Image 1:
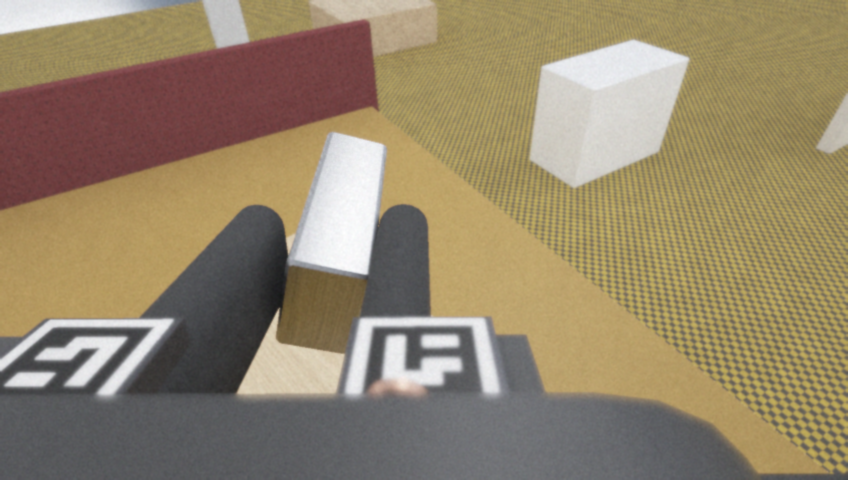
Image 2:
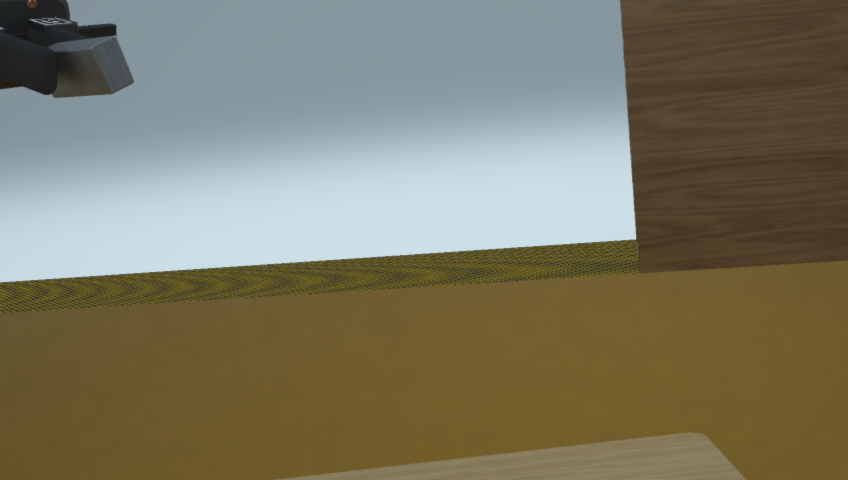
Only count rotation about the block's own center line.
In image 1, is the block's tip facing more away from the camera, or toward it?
away

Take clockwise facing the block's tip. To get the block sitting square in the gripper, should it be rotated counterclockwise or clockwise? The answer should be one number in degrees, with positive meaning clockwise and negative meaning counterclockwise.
16

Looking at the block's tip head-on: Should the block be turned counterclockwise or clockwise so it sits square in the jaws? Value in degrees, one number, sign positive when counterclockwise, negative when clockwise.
-16
